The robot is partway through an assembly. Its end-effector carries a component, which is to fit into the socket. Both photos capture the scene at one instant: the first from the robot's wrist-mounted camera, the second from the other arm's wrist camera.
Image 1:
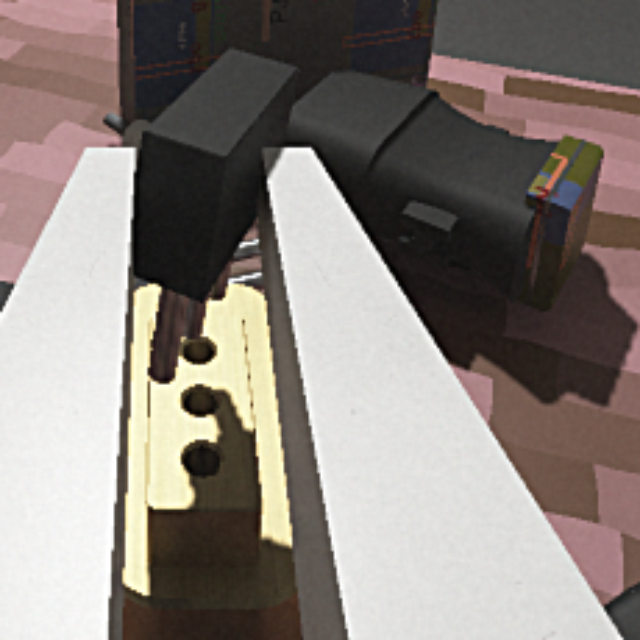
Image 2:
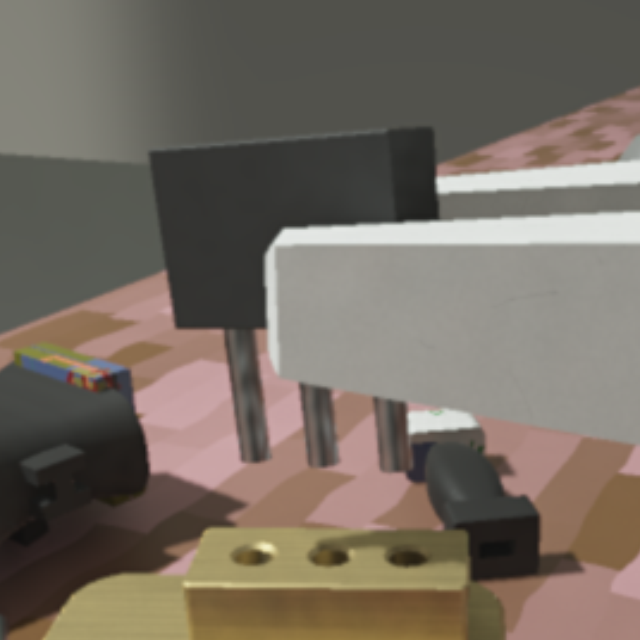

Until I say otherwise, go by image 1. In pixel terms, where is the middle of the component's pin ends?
[189, 330]
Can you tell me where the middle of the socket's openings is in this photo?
[200, 400]
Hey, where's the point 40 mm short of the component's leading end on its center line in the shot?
[223, 126]
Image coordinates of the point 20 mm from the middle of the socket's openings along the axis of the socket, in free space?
[201, 314]
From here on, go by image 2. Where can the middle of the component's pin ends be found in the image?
[323, 463]
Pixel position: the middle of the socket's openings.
[330, 555]
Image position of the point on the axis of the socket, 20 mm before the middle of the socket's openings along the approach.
[324, 435]
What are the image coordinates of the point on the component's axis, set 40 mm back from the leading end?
[292, 180]
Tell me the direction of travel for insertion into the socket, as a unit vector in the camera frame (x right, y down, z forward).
[0.01, 0.89, 0.45]
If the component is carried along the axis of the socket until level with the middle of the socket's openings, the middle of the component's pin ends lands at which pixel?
[328, 561]
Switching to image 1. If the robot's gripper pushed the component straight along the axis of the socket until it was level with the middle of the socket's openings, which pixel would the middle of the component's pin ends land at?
[188, 400]
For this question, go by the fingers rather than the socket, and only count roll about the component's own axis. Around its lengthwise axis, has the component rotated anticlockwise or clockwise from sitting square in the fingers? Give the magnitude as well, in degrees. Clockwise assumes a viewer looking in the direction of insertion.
Clockwise, 23°
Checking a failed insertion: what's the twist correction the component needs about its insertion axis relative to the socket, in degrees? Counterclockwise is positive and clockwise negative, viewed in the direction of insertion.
24°
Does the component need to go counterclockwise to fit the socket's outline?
Yes
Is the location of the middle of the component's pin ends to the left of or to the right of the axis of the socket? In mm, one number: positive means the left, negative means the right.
+2.1
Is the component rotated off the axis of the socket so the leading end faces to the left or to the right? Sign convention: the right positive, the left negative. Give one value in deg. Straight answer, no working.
-7
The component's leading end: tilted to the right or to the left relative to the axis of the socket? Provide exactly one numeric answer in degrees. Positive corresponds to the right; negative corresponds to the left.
-7
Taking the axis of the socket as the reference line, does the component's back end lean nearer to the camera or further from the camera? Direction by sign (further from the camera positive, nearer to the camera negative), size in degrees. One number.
+5
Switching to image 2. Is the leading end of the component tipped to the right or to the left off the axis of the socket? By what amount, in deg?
Right, 3°
